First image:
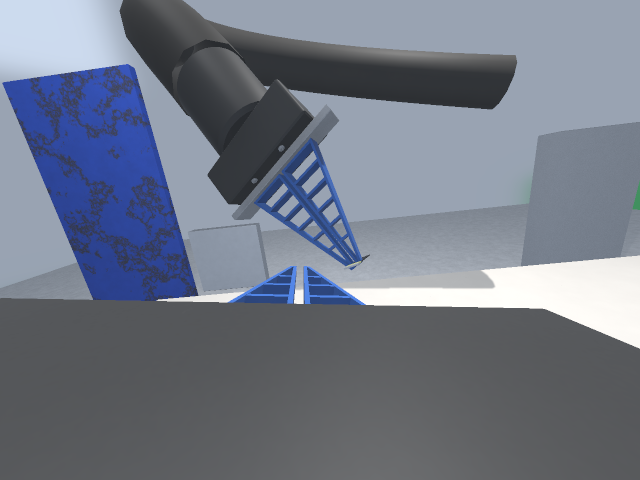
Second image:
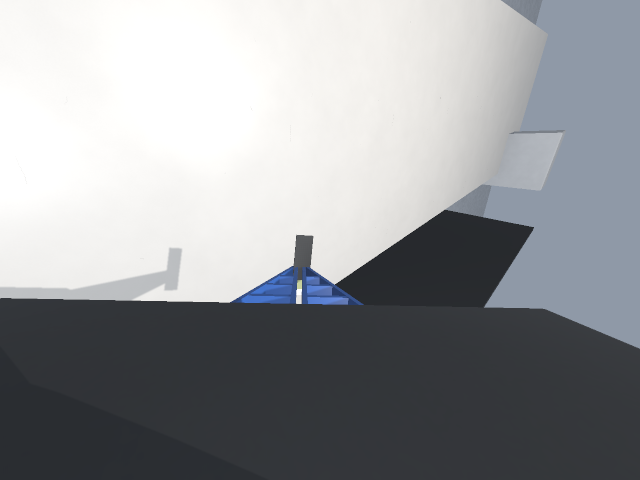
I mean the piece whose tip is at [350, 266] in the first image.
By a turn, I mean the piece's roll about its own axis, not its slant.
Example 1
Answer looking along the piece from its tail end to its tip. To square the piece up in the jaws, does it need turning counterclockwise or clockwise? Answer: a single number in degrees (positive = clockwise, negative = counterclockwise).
17

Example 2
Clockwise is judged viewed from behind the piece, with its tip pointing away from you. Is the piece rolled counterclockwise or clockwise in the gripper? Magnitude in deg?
Counterclockwise, 17 degrees

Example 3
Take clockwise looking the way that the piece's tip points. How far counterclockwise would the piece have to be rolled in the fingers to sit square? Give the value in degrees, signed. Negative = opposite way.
-17

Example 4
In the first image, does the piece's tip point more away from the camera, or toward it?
Toward

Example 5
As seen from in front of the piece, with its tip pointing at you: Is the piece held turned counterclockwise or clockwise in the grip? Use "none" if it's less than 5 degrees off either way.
Clockwise
